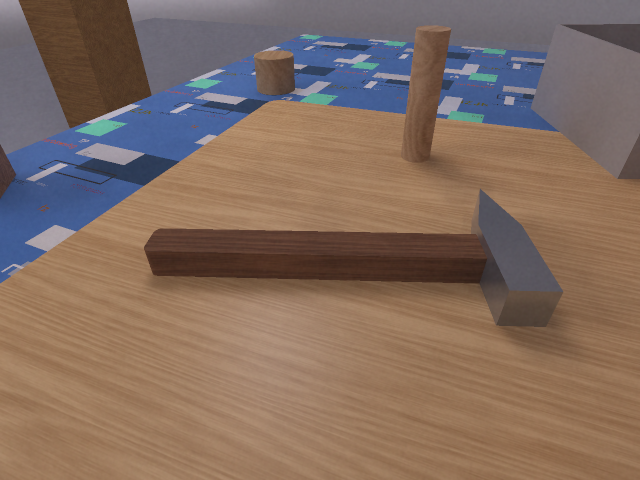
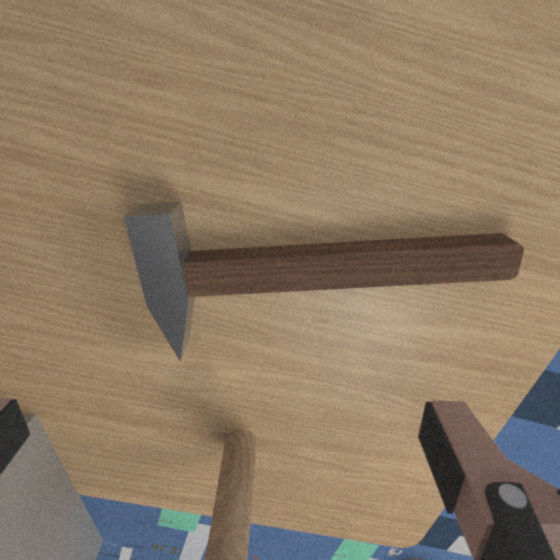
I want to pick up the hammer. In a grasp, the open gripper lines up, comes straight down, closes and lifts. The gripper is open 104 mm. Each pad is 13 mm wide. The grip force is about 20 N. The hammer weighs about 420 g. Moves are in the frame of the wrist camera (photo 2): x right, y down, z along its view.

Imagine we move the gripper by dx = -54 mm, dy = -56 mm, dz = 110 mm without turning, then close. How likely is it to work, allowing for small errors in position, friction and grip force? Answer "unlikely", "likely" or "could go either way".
could go either way

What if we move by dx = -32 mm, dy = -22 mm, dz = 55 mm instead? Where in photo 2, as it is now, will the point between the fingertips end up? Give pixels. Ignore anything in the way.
[163, 315]

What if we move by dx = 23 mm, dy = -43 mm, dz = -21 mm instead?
[317, 245]
